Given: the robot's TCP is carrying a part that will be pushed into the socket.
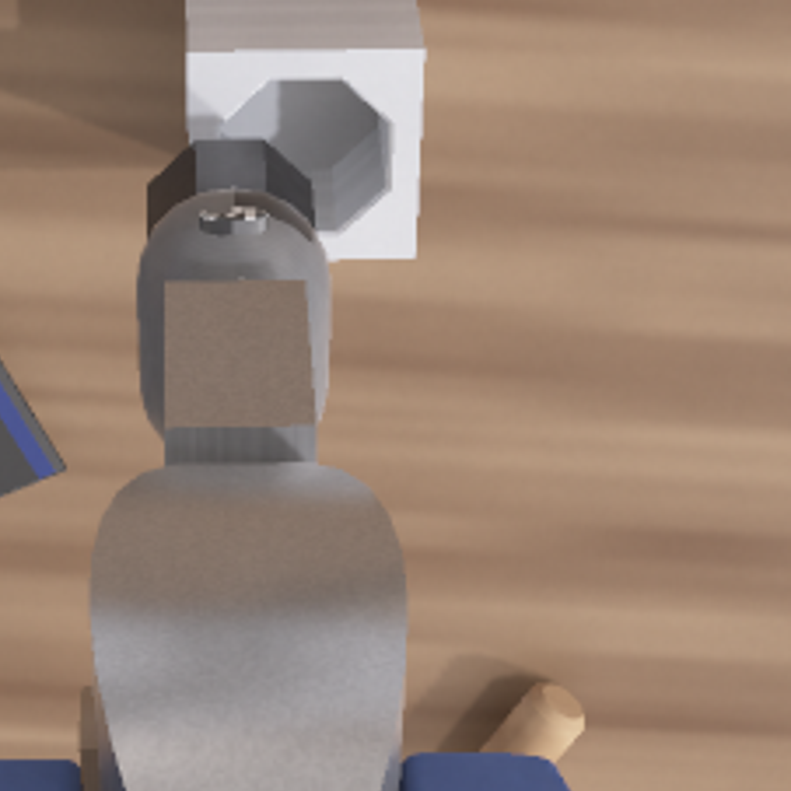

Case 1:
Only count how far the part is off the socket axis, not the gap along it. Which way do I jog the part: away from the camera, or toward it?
toward

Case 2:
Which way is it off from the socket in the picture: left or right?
Left
